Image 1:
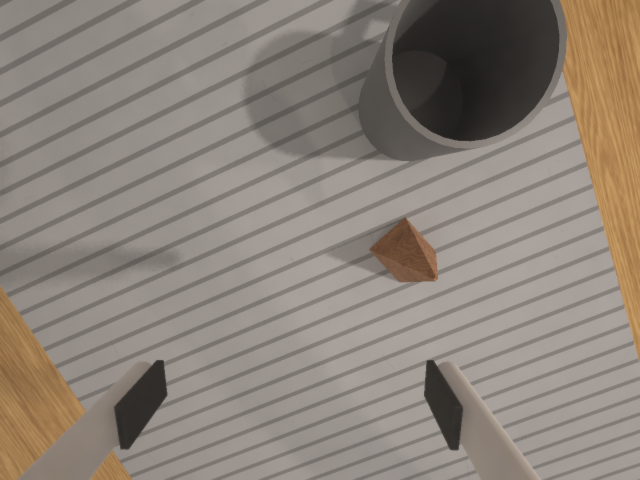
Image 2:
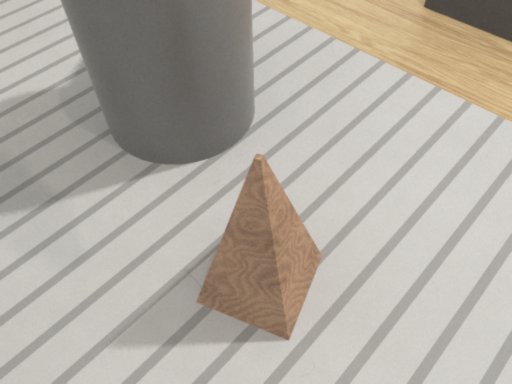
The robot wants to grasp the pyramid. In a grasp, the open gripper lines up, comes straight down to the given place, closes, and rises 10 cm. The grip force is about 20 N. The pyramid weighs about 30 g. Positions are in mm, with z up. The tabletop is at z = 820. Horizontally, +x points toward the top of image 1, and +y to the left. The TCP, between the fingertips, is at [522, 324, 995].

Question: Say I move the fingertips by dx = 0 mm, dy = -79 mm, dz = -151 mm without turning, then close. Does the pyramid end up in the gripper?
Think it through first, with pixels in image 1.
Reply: Open fingertips: [358, 257] and [459, 257]
Their height above the table: 24 mm
Way in: clear.
The fingers overlap it by 55 mm from their tips.
Width at the pads: 41 mm
Once gripped, the pads press on it about 20° from head-on.
Weight: about 30 g
Center of mass: [409, 256], 0 mm horizontally from the middle of where it's gripped
The pads can hold that.
Answer: Yes.
